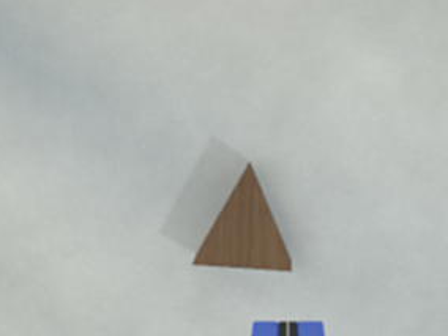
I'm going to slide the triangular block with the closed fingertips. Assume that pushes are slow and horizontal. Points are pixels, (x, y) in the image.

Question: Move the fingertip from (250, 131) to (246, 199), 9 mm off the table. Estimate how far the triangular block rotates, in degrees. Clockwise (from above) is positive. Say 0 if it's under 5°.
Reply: 0
